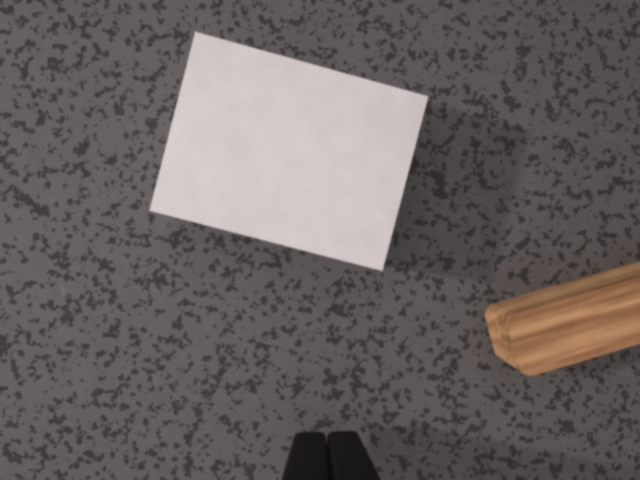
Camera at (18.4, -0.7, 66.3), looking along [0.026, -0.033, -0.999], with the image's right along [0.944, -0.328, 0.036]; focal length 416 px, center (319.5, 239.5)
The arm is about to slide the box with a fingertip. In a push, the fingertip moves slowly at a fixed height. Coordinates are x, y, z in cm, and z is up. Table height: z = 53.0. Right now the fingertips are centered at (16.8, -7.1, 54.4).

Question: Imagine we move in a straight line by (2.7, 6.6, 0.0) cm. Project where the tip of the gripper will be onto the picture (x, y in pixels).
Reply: (339, 210)

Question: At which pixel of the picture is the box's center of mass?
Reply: (291, 159)

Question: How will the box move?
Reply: It slides, and turns counterclockwise by about 20° (seen from above).
